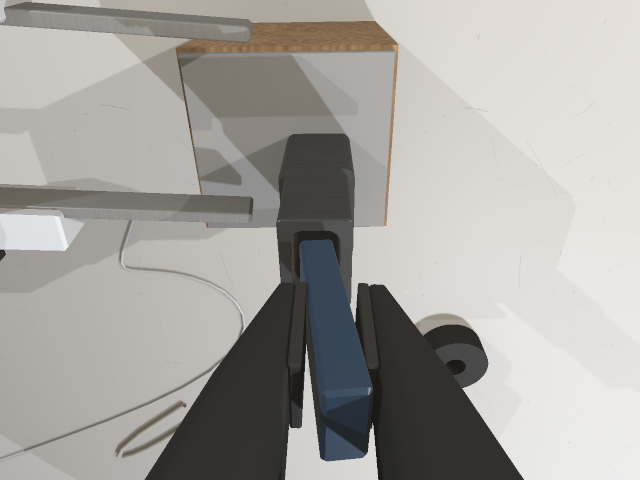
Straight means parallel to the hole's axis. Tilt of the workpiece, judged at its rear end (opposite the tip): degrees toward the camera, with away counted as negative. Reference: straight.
2°

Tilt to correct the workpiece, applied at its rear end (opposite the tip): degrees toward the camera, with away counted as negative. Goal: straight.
-2°

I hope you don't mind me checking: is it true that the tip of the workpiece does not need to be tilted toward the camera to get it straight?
No

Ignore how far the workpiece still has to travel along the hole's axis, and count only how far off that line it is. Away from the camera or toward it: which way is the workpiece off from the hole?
toward

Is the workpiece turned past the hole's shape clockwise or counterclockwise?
clockwise

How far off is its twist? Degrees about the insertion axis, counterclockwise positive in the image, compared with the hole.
-2

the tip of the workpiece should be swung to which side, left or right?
right
